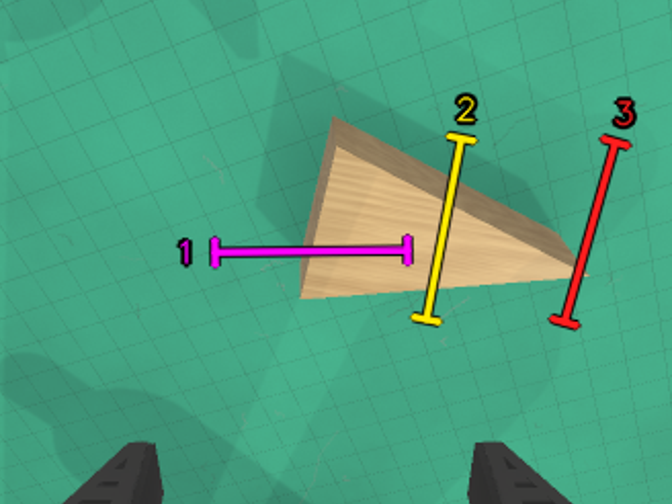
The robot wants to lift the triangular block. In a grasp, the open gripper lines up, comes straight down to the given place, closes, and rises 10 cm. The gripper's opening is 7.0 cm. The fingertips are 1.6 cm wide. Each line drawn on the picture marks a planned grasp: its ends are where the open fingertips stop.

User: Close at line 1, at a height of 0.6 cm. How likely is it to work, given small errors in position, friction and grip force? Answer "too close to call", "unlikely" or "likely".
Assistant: unlikely
